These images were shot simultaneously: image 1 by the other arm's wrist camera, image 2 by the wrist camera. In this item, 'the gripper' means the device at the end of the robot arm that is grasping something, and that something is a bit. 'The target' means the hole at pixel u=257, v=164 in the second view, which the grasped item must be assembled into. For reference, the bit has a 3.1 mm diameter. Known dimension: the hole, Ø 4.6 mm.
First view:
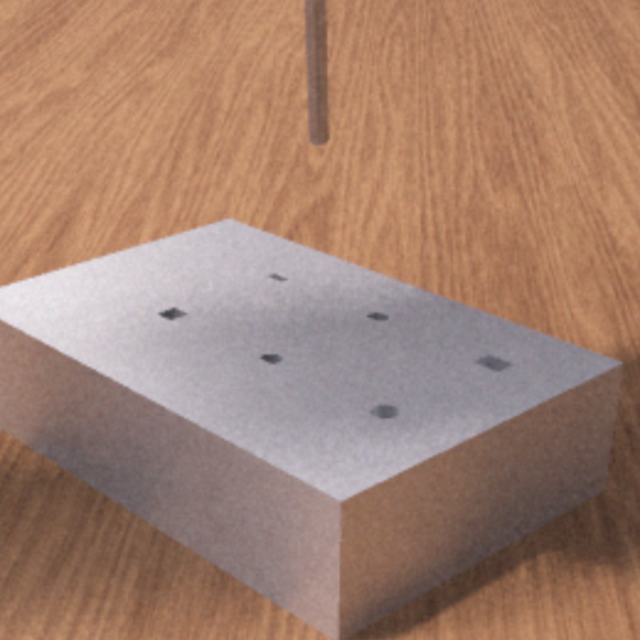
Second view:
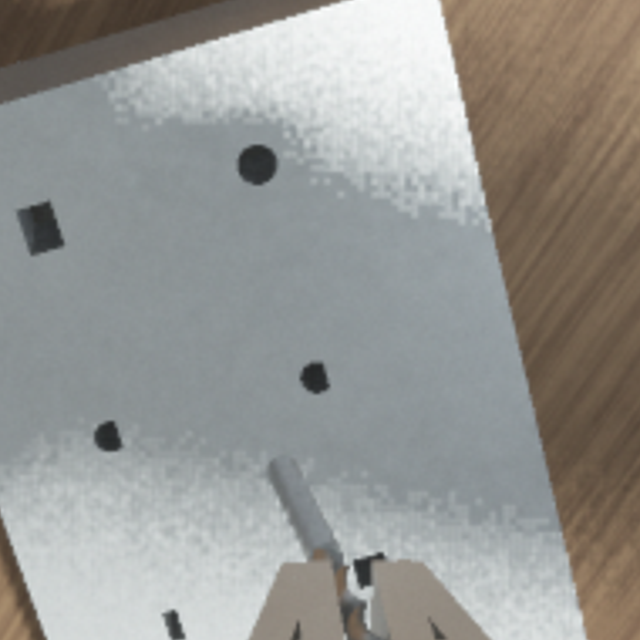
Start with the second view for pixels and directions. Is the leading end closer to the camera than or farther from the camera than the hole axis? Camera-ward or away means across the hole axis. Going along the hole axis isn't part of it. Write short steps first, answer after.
The second view: leading end at (282, 469), hole at (257, 164)
The first view: leading end at (319, 142), hole at (385, 411)
Let g be the gap along the axis, d the offset away from the second view's camera, and s the offset to the right in the second view
s ≈ -5.3 mm
In the second view it looks 28.8 mm out along the axis: 0.24 g + 0.97 d + 0.05 s = 28.8
In the first view it looks 39.9 mm out along the axis: 0.89 g + 0.32 d - 0.32 s = 39.9
Solving: g = 35.3 mm, d = 21.2 mm
Answer: farther

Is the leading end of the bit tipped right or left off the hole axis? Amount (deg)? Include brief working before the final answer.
Leading end at (282, 469)
30 mm back along its center line: (337, 584)
If it were straight, that would be at (311, 605)
The difference has a component of 30.4 px right
At about 12.0 px/mm, that's 30.4 / 12.0 = 2.5 mm
Its back end leans asin(2.5 / 30) = 5° that way, so its leading end points left
Answer: left, 5°

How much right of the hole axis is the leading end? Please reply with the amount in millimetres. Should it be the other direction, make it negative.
-5.3

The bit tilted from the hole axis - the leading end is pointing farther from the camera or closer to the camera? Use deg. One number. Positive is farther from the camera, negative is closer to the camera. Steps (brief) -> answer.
If it were straight, the bit would be seen about 23° from end-on
It's seen about 21° from end-on
Its back end leans 23 - 21 = 2° closer to the camera, so its leading end points farther from the camera
Answer: 2
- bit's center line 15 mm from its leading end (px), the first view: (316, 39)
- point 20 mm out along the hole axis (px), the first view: (390, 286)
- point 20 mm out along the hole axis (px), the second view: (271, 210)
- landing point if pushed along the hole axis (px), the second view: (257, 353)
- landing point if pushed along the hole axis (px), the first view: (317, 357)
